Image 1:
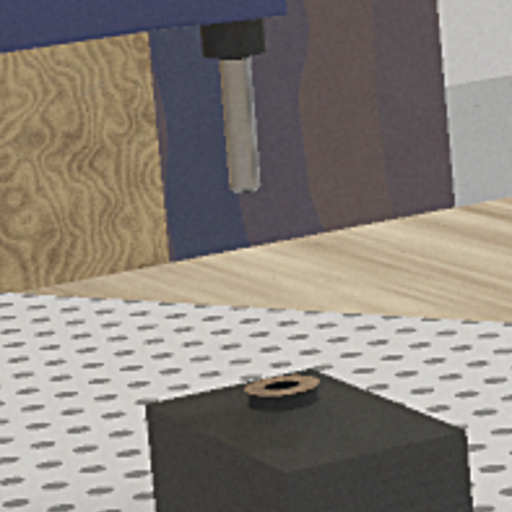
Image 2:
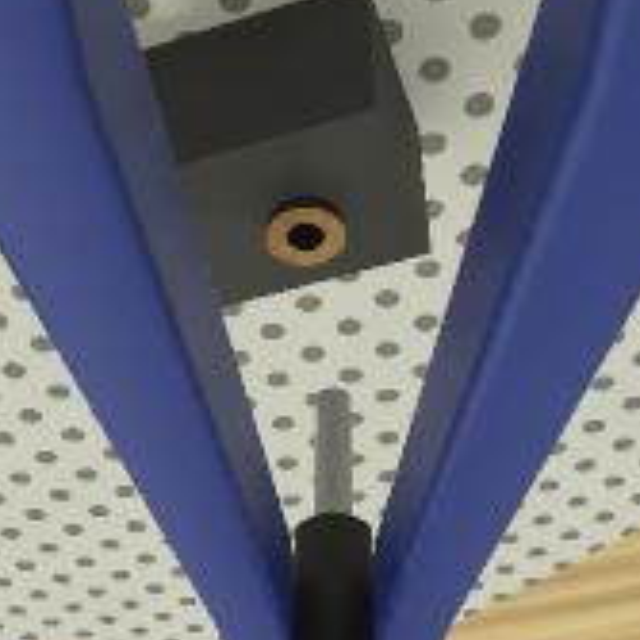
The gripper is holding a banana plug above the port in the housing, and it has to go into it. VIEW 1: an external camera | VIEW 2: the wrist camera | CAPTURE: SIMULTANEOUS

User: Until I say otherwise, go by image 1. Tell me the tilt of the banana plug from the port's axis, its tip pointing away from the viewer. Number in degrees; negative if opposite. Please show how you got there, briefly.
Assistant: If it were straight, the banana plug would be seen about 80° from end-on
It's seen about 78° from end-on
Its rear end leans 80 - 78 = 2° toward the viewer, so its tip points away from the viewer
=> +2
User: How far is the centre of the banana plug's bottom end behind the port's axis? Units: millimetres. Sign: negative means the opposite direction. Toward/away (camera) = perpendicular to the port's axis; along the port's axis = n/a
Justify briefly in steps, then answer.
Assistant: Image 1: tip at (245, 191), port at (282, 385)
Image 2: tip at (333, 394), port at (305, 236)
Let g be the gap along the axis, d the offset away from image 1's camera, and s the offset to the right in image 1
s ≈ -2.3 mm
In image 1 it looks 25.0 mm out along the axis: 0.97 g + 0.24 d = 25.0
In image 2 it looks 2.3 mm across the axis (right is positive): 0.99 d - 0.11 s = 2.3
Solving: g = 25.3 mm, d = 2.1 mm
=> +2.1
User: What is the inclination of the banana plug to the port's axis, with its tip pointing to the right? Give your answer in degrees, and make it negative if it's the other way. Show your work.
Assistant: Tip at (245, 191)
20 mm back along its center line: (233, 37)
If it were straight, that would be at (231, 36)
The difference has a component of 1.9 px to the right
At about 7.83 px/mm, that's 1.9 / 7.83 = 0.2 mm
Its rear end leans asin(0.2 / 20) = 1° that way, so its tip points to the left
=> -1
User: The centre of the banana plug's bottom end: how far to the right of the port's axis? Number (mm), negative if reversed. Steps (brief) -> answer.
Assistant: Tip at (245, 191), port at (282, 385)
Gap along the axis ≈ 25.3 mm
Pushed straight in, it lands at (263, 383)
Its miss has a component of 18.2 px to the left
Scale that way ≈ 7.75 px/mm
Offset = 18.2 / 7.75 = 2.3 mm
=> -2.3
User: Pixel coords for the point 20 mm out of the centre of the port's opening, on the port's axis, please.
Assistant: (267, 232)
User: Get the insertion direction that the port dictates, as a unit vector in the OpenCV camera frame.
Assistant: [0.09, 0.99, 0.09]
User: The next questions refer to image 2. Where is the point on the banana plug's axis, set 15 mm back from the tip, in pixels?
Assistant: (333, 509)
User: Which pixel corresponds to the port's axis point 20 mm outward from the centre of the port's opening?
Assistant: (311, 369)
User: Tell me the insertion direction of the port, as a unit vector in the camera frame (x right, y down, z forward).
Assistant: [-0.04, -0.88, 0.47]
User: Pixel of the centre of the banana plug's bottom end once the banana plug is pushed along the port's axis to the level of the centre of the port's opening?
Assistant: (324, 223)
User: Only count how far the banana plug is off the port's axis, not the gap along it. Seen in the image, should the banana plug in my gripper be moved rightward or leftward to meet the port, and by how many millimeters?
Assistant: Leftward, 2.3 mm
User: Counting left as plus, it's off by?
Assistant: -2.3 mm
